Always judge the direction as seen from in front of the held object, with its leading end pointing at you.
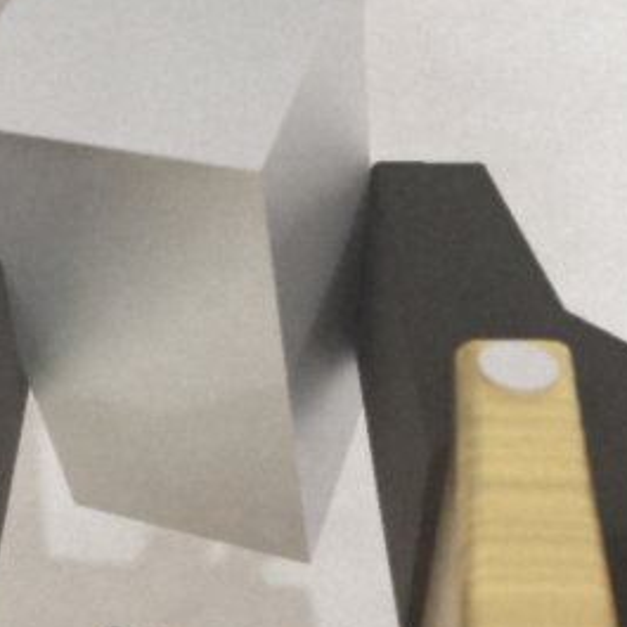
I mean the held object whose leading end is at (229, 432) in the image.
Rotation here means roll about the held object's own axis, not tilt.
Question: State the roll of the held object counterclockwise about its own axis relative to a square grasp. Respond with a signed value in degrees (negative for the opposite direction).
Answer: 19
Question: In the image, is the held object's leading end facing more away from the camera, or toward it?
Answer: away
